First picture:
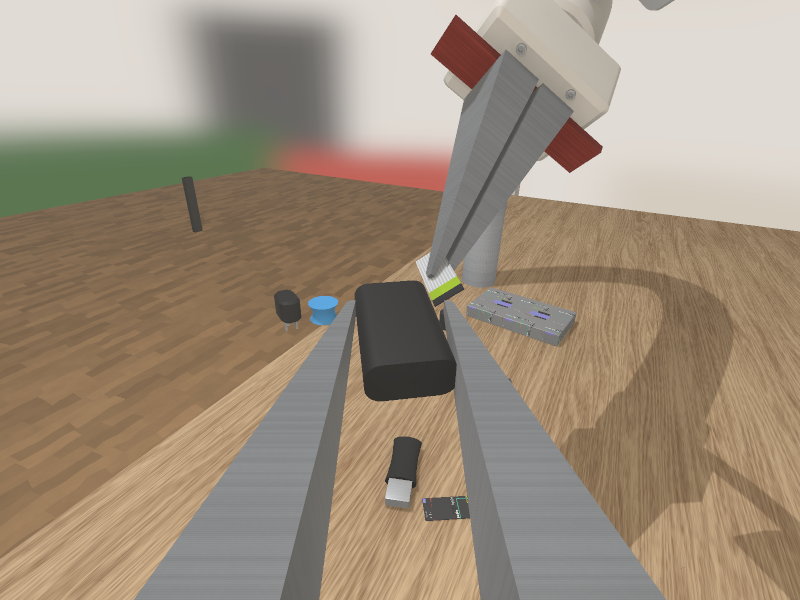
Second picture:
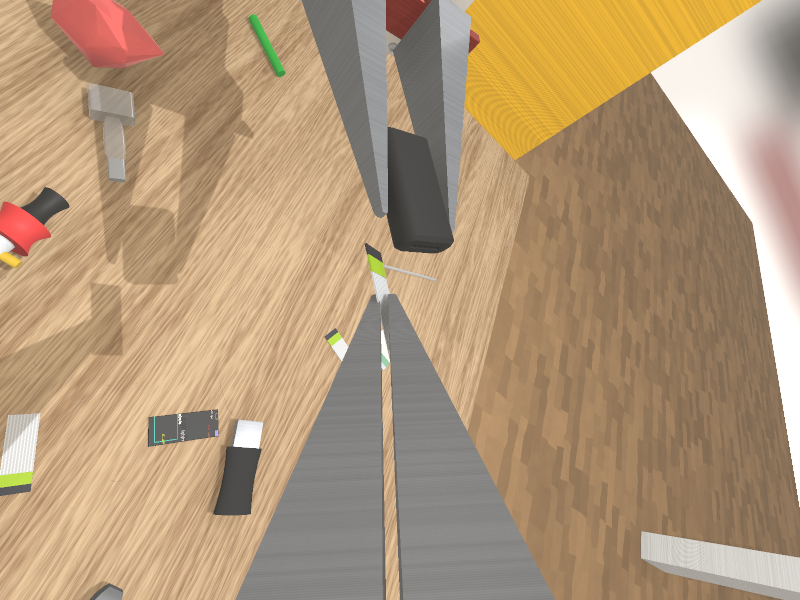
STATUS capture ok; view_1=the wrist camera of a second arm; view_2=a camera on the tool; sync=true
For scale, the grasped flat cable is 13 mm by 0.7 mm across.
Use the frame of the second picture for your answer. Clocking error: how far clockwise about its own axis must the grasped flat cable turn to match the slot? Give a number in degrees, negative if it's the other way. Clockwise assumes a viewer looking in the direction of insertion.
-32

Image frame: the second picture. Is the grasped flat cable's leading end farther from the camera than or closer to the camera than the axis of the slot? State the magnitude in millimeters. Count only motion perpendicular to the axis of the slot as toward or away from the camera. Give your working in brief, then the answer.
The second picture: tip at (373, 248), slot at (426, 247)
The first picture: tip at (449, 297), slot at (388, 295)
Let g be the gap along the axis, d the offset away from the second picture's camera, and s the offset to the right in the second picture
s ≈ -18.9 mm
In the second picture it looks -4.4 mm out along the axis: 0.94 g + 0.33 d + 0.02 s = -4.4
In the first picture it looks 21.9 mm across the axis (right is positive): -0.81 d - 0.58 s = 21.9
Solving: g = 0.5 mm, d = -13.5 mm
So: 13.5 mm closer

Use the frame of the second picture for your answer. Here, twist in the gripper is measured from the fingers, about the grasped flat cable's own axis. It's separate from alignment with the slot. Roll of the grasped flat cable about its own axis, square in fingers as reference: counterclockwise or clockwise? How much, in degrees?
22 degrees counterclockwise

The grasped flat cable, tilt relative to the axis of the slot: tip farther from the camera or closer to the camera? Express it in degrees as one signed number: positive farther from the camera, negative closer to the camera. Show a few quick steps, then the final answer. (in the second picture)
Tip at (373, 248)
20 mm back along its center line: (384, 302)
If it were straight, that would be at (384, 302)
The difference has a component of 0.0 px closer to the camera
At about 0.72 px/mm, that's 0.0 / 0.72 = 0.0 mm
Its rear end leans asin(0.0 / 20) = 0° that way
So: 0

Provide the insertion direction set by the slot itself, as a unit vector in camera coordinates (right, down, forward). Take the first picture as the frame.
[0.15, 0.50, -0.85]

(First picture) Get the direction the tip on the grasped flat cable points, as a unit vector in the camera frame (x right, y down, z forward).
[0.15, 0.50, -0.85]

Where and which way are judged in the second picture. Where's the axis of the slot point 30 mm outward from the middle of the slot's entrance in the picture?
(444, 323)

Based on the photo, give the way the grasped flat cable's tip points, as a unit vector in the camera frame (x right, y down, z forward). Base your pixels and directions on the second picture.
[-0.21, -0.95, 0.23]

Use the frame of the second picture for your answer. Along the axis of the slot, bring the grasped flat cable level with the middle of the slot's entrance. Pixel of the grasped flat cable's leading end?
(372, 247)

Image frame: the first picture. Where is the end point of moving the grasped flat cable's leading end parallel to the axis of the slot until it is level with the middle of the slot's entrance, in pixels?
(449, 298)
